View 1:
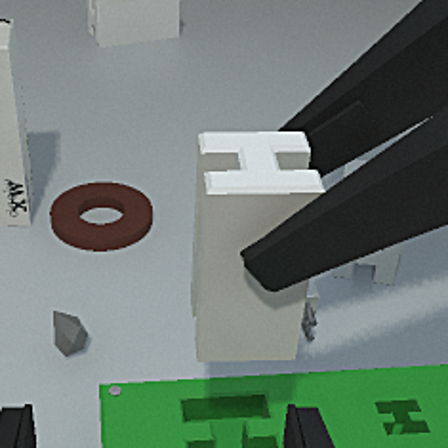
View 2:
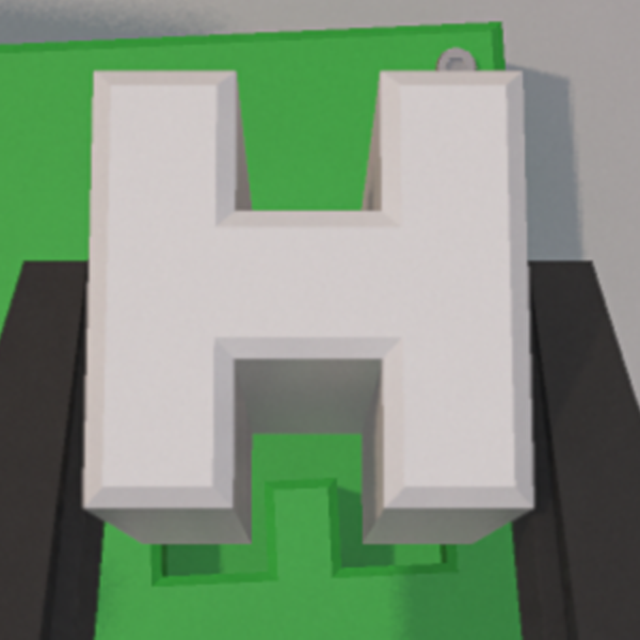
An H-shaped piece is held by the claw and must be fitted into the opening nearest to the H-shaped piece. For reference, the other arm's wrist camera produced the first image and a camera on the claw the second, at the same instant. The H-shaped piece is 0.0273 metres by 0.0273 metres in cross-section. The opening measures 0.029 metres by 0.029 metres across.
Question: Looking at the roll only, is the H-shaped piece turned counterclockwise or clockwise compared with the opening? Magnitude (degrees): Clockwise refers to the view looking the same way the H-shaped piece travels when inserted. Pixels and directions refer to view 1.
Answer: 3° clockwise

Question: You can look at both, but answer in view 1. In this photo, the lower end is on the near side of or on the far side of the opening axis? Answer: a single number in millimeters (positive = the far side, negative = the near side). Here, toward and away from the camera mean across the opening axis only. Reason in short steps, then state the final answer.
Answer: Lower end at (240, 330), opening at (229, 427)
Gap along the axis ≈ 42.8 mm
Pushed straight in, it lands at (229, 425)
Its miss has a component of 2.0 px to the far side
Scale that way ≈ 2.34 px/mm
Offset = 2.0 / 2.34 = 0.9 mm
=> 0.9
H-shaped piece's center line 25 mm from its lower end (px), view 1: (247, 262)
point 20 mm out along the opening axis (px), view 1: (234, 386)
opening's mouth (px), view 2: (297, 424)
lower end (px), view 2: (306, 380)
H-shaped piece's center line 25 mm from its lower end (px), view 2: (307, 345)
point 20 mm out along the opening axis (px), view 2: (297, 405)
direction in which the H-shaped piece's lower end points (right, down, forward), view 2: [0.00, 0.25, 0.97]
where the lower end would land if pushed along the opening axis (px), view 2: (306, 425)
